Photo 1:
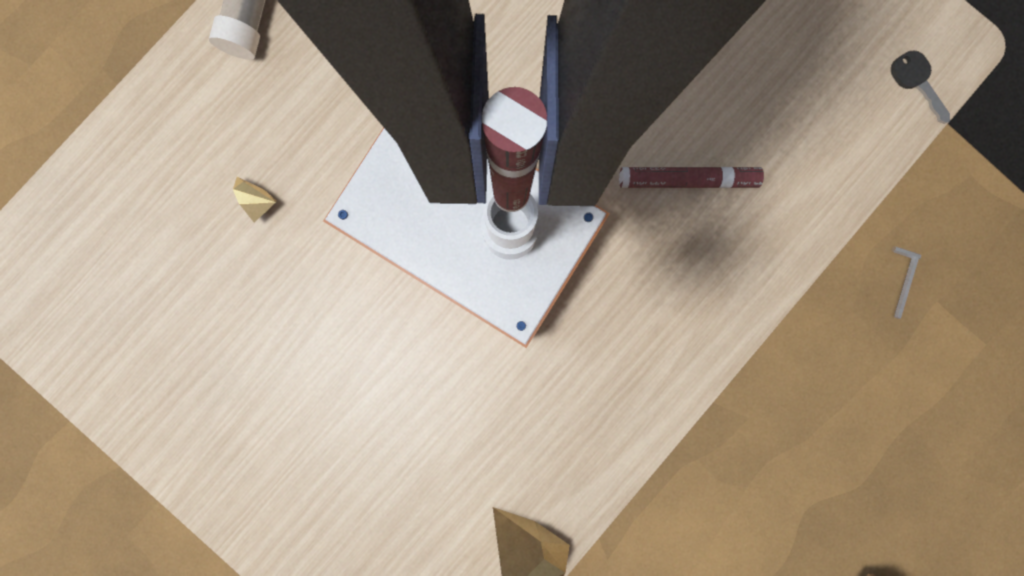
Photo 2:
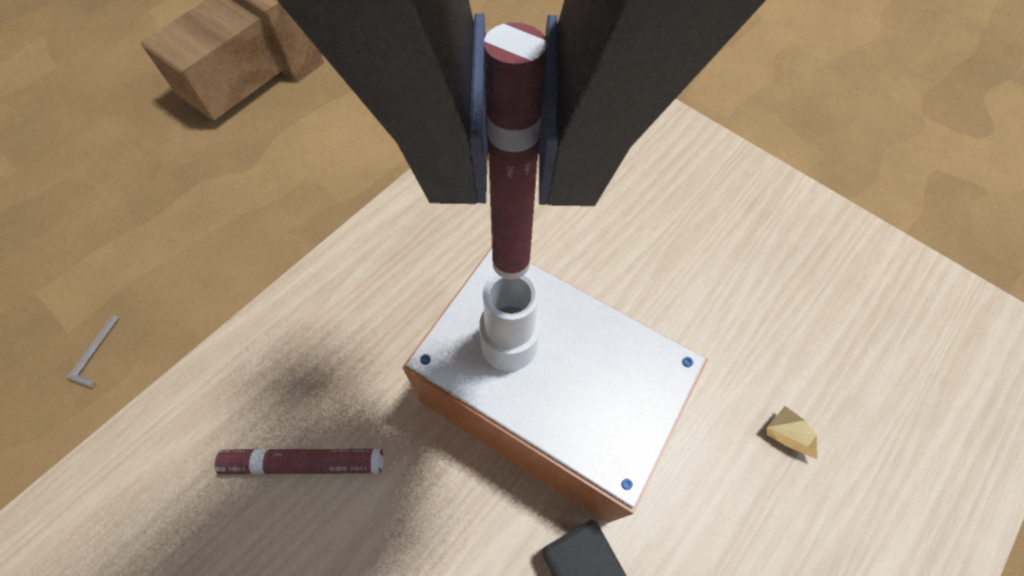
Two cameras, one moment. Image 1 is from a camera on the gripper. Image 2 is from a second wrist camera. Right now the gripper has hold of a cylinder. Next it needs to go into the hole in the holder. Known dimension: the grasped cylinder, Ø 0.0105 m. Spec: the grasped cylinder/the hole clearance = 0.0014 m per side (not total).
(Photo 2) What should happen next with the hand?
Swing the cylinder's tail end 3° towards the camera, pivoting on its bottom. Shift the cylinder 1.2 mm away from the camera. Then push it straight in.

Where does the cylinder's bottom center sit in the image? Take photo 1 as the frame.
(511, 194)

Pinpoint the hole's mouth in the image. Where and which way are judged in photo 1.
(510, 212)

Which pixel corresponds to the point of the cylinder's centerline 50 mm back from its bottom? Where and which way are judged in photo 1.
(513, 150)

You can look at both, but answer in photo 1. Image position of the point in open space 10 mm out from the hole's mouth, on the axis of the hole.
(510, 206)

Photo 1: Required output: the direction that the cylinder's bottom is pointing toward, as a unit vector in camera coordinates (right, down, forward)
[-0.01, 0.00, 1.00]

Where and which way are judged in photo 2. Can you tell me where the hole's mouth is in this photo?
(510, 293)

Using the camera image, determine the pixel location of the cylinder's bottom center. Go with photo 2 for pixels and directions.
(511, 263)

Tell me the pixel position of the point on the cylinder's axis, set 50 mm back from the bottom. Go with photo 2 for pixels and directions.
(513, 130)

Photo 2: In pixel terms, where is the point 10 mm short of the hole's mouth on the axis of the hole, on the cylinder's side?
(511, 278)

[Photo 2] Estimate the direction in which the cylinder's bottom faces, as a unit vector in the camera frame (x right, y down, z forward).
[-0.01, 0.49, 0.87]

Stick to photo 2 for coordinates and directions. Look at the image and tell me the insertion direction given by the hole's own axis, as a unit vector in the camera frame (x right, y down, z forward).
[-0.01, 0.44, 0.90]

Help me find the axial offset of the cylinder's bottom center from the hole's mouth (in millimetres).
21.6 mm

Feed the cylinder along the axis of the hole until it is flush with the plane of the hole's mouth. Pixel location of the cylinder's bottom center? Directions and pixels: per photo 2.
(510, 296)

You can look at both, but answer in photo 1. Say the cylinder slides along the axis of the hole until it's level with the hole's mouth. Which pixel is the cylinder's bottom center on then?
(511, 208)

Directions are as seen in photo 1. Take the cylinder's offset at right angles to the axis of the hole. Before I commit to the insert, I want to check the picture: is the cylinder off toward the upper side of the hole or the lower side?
It's off toward the upper side in the picture.
